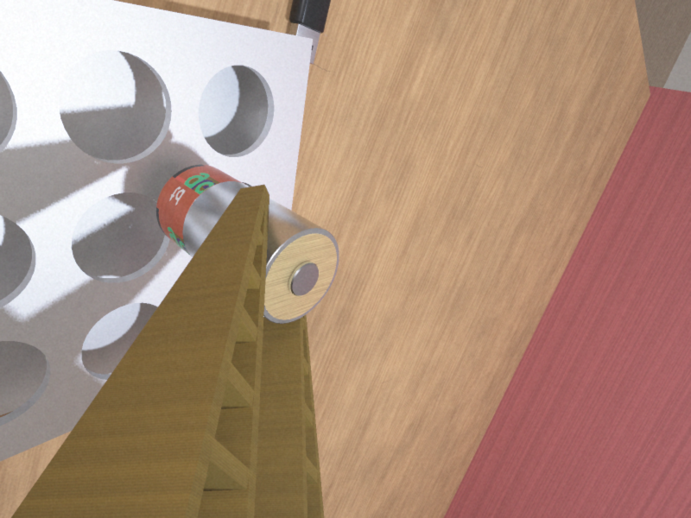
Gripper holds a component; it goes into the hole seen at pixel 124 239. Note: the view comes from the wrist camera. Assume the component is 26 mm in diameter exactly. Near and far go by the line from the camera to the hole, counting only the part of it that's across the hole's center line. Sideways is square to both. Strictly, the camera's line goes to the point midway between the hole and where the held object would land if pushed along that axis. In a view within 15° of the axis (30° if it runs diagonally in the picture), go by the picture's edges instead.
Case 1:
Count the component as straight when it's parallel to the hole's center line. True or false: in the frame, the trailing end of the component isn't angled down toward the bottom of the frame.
False

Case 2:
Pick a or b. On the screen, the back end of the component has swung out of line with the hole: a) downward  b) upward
a

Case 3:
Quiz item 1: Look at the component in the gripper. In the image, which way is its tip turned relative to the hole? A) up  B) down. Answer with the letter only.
A

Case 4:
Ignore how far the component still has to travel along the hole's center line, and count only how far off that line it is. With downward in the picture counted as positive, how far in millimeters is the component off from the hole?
-21 mm

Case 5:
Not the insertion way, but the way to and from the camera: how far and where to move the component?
7 mm closer to the camera
